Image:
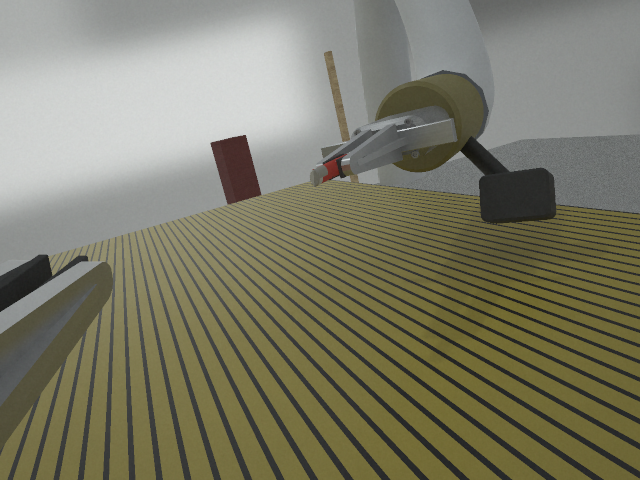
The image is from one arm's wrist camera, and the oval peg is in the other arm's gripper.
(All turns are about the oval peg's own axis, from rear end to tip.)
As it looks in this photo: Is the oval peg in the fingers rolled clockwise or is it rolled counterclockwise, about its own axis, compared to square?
clockwise

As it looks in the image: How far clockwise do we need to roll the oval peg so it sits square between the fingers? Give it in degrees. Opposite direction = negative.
-13

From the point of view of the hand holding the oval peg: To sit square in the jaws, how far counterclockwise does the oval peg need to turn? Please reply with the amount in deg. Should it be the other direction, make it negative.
-13

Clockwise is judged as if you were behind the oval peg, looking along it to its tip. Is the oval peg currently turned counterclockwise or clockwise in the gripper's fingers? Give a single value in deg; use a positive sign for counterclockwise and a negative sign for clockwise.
13
